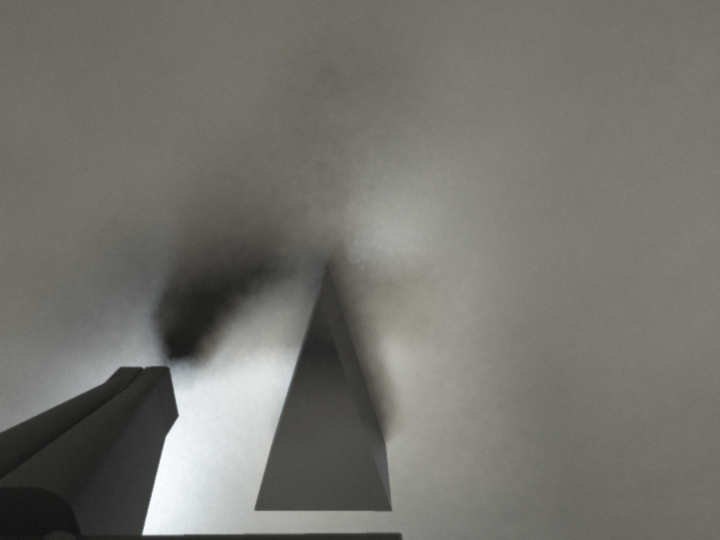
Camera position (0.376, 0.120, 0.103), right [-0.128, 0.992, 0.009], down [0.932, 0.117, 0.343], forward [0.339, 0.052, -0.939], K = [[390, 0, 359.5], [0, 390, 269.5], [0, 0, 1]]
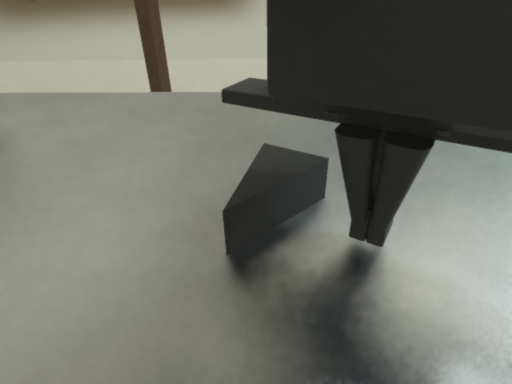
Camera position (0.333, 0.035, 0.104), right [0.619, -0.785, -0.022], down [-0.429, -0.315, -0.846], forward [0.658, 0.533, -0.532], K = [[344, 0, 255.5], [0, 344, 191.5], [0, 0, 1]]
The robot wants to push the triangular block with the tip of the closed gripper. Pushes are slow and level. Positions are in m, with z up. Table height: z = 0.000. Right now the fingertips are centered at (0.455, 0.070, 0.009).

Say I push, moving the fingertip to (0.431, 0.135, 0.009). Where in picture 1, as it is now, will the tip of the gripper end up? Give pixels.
(383, 342)

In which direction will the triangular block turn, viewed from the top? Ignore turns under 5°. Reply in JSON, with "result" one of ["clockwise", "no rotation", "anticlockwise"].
{"result": "clockwise"}

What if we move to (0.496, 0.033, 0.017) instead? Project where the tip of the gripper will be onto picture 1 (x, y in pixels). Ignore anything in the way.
(15, 509)

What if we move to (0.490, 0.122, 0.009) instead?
(318, 495)

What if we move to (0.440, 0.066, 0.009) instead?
(130, 343)
